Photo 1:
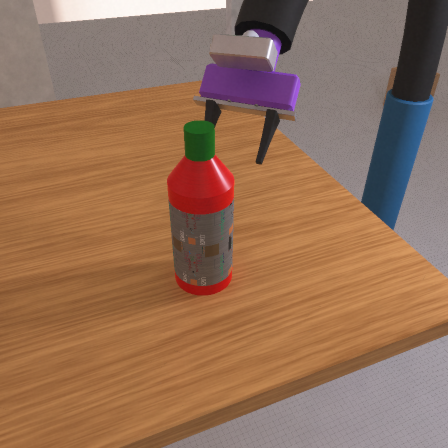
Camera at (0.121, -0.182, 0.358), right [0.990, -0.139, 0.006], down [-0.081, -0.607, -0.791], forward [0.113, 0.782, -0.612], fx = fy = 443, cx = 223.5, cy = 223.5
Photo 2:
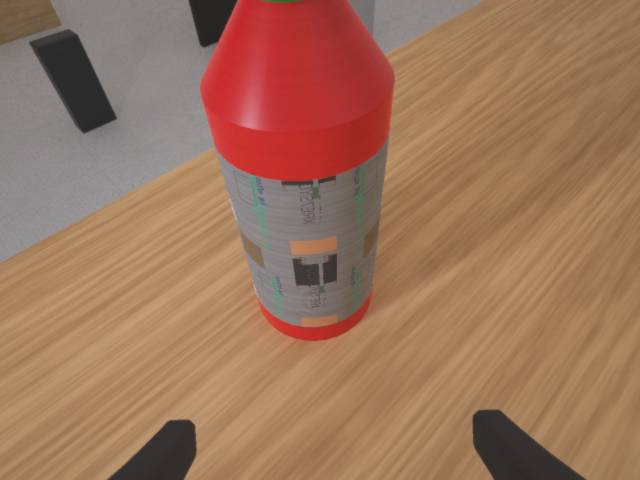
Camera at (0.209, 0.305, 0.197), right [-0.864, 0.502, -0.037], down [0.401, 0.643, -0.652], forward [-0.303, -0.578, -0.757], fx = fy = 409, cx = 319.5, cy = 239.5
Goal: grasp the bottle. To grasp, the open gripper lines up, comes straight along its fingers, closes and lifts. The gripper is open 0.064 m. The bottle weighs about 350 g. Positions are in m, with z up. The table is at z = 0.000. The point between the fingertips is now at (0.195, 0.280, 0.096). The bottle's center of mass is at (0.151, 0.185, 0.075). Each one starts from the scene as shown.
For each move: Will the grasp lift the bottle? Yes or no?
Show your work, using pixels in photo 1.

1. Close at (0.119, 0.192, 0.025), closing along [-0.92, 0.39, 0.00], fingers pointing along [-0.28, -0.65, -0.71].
Open fingertips: (148, 251) and (201, 261)
Their height above the table: 0.025 m
Way in: a finger hits the bottle at (212, 210).
Answer: No

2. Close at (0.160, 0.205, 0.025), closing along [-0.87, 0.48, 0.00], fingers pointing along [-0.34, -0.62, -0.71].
Open fingertips: (184, 240) and (235, 253)
Their height above the table: 0.025 m
Way in: clear.
The fingers overlap it by 0.020 m from their tips.
They meet a corner or a slope.
That's too steep for friction to hold.
Answer: No
